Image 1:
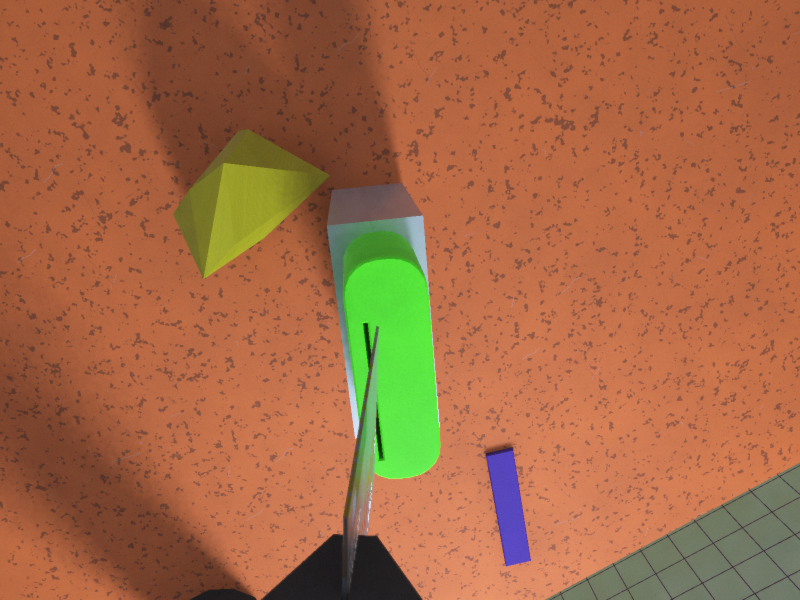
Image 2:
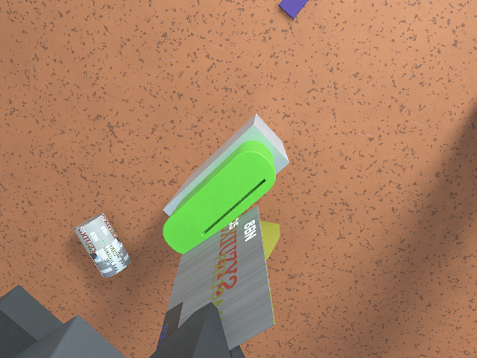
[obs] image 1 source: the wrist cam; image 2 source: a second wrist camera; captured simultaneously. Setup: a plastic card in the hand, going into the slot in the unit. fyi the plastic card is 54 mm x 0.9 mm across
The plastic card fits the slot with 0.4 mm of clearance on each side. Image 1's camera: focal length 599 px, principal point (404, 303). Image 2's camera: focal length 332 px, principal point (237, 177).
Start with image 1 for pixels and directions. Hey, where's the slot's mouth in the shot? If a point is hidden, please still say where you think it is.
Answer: (373, 394)
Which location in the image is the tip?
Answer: (375, 405)
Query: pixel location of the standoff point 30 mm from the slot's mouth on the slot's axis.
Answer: (377, 439)
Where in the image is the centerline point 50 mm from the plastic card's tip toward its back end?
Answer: (361, 509)
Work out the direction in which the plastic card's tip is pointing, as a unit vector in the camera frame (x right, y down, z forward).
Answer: [0.02, -0.34, 0.94]
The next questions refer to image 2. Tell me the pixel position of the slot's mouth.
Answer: (232, 208)
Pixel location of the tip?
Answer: (218, 231)
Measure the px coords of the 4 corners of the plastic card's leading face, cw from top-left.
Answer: (183, 254), (254, 206), (255, 207), (184, 255)
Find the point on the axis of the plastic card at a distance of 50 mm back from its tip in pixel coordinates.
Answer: (213, 289)
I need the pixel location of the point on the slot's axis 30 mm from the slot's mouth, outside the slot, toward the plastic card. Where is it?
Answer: (228, 228)
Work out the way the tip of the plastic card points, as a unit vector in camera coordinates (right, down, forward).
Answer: [-0.01, -0.35, 0.94]
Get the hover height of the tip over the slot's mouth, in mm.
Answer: 23.0 mm
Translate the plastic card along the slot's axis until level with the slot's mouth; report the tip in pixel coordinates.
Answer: (223, 216)
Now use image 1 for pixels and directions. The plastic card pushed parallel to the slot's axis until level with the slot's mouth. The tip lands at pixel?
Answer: (372, 373)
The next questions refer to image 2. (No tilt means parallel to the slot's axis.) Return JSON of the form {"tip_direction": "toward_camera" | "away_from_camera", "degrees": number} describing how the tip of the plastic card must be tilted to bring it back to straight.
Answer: {"tip_direction": "away_from_camera", "degrees": 3}
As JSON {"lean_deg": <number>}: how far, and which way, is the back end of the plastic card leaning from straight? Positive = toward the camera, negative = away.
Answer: {"lean_deg": -3}
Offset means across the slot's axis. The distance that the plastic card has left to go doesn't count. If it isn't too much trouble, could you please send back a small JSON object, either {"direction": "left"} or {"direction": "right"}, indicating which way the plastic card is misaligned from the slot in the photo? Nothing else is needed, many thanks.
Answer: {"direction": "left"}
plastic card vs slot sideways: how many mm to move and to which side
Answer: 4.7 mm, right
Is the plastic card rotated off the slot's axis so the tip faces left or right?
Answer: Left
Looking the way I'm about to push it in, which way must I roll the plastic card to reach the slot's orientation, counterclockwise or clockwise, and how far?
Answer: Counterclockwise, 8°.
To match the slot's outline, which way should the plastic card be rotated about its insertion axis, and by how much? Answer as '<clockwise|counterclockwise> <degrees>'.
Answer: counterclockwise 8
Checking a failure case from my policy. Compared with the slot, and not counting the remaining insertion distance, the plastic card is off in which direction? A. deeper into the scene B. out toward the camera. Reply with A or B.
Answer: A
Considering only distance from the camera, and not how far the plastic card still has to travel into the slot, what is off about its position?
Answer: It is too far from the camera
